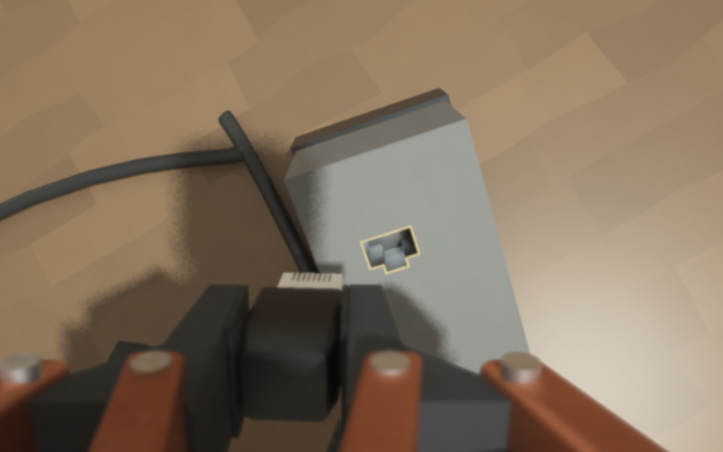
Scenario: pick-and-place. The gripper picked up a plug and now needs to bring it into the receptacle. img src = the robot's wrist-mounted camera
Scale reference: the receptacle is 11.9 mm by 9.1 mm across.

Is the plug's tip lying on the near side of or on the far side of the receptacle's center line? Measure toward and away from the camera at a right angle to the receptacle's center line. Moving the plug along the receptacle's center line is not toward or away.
Near side
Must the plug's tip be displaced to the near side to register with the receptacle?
No
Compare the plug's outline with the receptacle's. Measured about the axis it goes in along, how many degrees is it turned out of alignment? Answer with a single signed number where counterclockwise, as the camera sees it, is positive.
-19 degrees
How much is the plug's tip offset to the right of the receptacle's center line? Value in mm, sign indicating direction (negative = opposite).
-17
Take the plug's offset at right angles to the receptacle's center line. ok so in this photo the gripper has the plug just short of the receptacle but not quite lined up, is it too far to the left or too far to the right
too far to the left
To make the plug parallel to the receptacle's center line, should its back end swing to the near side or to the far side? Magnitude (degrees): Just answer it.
Near side, 1 degree
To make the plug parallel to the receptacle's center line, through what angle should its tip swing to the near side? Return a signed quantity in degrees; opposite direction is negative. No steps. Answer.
-1
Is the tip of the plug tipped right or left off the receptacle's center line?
Right
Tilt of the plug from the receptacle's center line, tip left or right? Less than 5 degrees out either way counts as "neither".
neither
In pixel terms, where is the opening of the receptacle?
(390,248)
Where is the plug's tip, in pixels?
(313,288)
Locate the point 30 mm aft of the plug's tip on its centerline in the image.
(289,367)
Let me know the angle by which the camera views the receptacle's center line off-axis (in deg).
19 degrees
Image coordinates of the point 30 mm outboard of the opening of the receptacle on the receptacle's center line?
(399,299)
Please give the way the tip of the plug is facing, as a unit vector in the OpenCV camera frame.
[0.06, -0.37, 0.93]
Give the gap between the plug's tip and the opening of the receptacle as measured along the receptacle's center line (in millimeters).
27 mm
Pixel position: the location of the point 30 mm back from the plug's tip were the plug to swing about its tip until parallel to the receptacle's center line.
(303,364)
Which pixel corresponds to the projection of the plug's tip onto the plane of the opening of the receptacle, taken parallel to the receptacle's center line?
(319,243)
